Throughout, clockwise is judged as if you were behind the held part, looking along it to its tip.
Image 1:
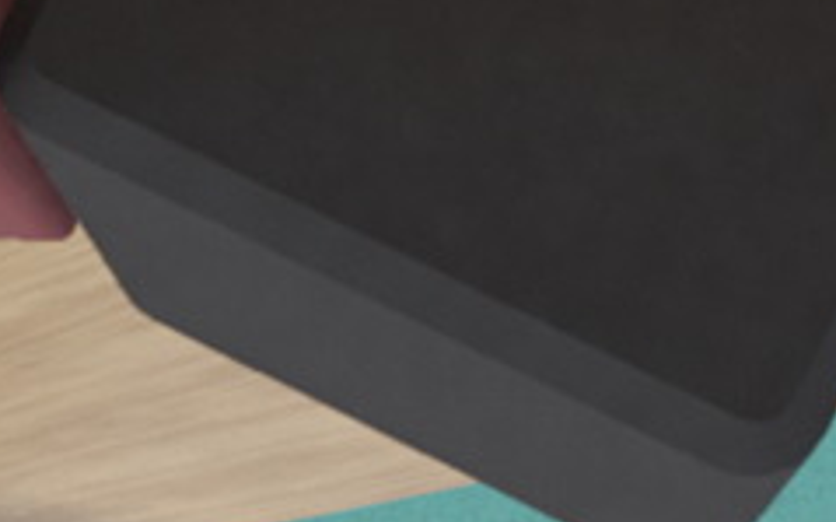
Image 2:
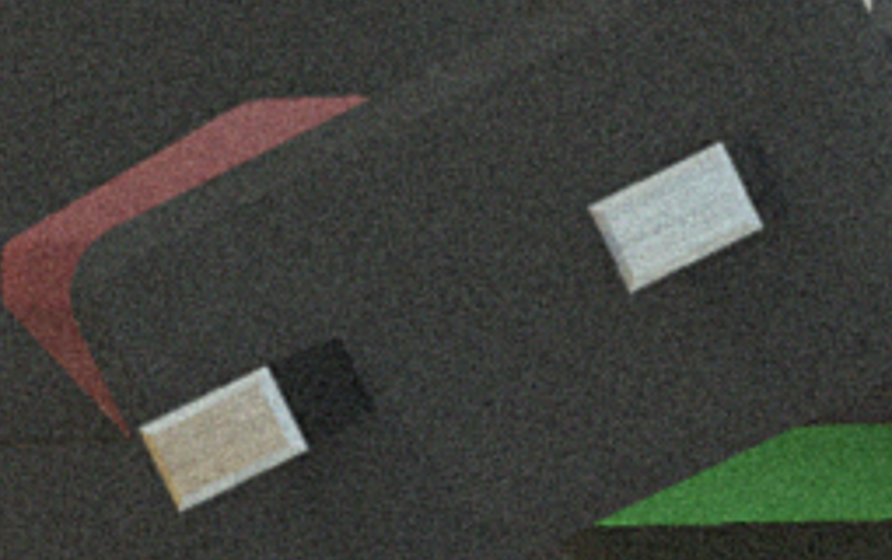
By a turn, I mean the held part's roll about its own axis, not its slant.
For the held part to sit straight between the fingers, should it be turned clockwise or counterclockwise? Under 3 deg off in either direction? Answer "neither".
Counterclockwise

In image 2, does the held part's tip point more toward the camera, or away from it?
Toward

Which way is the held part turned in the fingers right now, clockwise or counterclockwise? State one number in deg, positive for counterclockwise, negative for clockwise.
-24
